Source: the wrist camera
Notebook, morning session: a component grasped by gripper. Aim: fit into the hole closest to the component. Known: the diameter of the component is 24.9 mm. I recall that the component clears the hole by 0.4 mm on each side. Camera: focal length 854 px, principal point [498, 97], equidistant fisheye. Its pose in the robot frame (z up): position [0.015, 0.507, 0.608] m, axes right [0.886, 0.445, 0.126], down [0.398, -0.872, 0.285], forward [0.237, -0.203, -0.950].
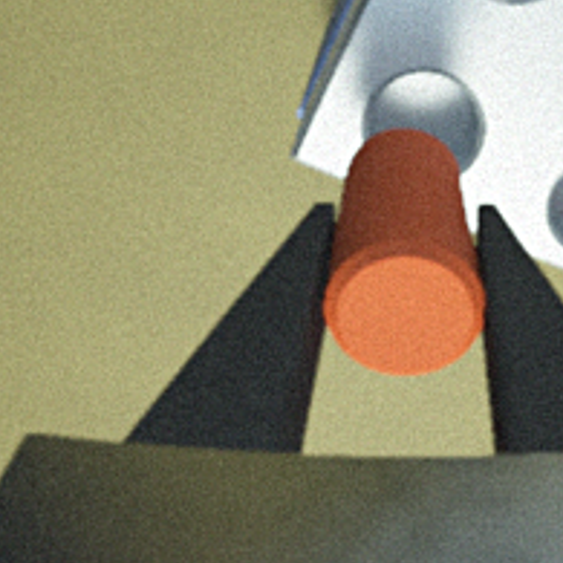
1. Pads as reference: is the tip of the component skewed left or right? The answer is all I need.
Left
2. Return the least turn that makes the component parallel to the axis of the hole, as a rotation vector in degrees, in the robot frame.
[0, 1, 0]
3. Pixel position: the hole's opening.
[423, 130]
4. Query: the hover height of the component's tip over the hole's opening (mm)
14.8
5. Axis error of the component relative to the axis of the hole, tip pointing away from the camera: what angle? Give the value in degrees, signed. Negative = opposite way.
0
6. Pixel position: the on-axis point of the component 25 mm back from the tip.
[403, 231]
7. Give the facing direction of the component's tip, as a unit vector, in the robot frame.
[0.01, 0.01, -1.00]
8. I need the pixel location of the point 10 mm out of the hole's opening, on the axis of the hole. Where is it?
[425, 145]
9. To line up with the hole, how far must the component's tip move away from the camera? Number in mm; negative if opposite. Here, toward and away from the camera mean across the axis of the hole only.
-5.7
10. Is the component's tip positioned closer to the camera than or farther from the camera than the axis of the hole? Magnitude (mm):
5.7 mm farther
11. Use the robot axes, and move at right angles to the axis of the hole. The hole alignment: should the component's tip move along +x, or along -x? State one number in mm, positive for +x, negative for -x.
2.1
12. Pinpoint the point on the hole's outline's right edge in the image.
[479, 125]
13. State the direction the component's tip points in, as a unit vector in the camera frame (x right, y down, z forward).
[-0.11, -0.29, 0.95]
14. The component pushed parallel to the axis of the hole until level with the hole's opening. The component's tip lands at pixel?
[401, 155]
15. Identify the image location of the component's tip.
[402, 180]
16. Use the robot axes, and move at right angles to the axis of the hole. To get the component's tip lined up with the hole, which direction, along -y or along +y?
+y
